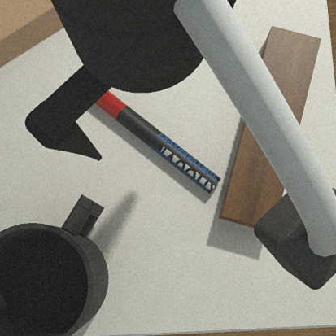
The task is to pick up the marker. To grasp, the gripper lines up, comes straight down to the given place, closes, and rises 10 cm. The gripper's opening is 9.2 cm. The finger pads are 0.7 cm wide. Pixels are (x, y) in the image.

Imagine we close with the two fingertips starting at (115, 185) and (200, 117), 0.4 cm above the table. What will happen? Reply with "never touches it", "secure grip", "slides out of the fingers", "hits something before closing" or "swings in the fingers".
secure grip
